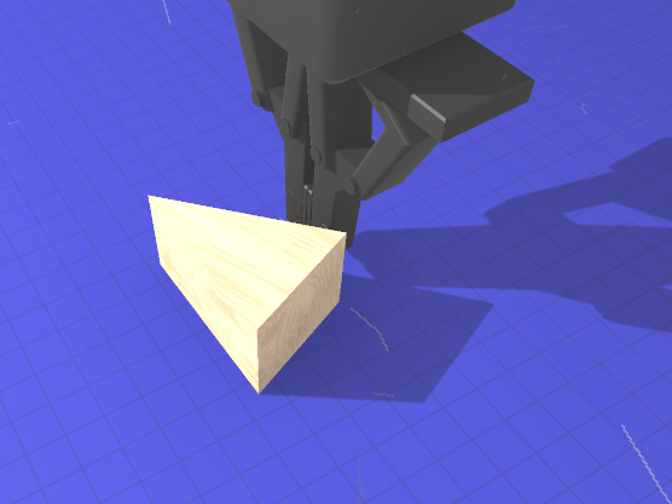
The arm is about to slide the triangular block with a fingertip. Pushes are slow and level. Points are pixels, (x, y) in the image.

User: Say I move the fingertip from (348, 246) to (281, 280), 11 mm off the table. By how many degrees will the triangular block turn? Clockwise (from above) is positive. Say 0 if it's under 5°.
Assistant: 16
